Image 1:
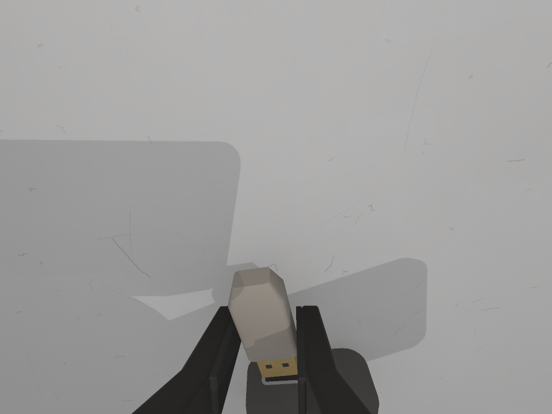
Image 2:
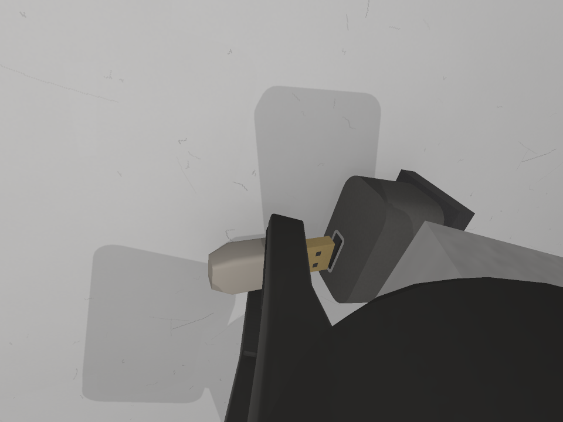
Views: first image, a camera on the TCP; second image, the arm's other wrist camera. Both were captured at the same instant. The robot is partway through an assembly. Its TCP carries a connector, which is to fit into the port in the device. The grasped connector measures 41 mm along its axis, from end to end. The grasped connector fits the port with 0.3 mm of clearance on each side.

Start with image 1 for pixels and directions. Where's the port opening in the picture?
(284, 373)
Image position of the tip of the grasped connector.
(280, 369)
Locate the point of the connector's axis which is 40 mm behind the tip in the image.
(252, 279)
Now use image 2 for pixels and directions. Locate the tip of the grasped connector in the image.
(328, 252)
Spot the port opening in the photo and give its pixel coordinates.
(333, 251)
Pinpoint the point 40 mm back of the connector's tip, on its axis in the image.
(213, 271)
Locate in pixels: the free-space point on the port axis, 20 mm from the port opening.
(279, 249)
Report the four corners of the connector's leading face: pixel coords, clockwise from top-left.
(329, 235), (335, 243), (327, 269), (322, 260)
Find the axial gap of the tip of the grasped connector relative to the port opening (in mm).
1.2 mm
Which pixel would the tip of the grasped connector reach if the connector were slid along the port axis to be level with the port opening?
(331, 252)
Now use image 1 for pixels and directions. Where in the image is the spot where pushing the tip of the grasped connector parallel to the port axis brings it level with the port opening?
(281, 372)
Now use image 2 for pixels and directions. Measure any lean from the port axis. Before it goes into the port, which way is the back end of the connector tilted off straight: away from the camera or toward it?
The back end is tilted 1.9° away from the camera.
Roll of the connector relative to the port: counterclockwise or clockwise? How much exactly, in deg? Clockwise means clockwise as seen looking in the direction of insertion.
Clockwise, 4.3°
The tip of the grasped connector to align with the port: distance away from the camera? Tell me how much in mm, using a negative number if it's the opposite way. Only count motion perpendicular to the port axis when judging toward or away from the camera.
-1.1
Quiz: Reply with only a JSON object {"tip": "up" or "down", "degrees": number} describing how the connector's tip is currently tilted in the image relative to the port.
{"tip": "up", "degrees": 10.1}
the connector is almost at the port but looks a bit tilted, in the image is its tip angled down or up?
its tip is angled up.
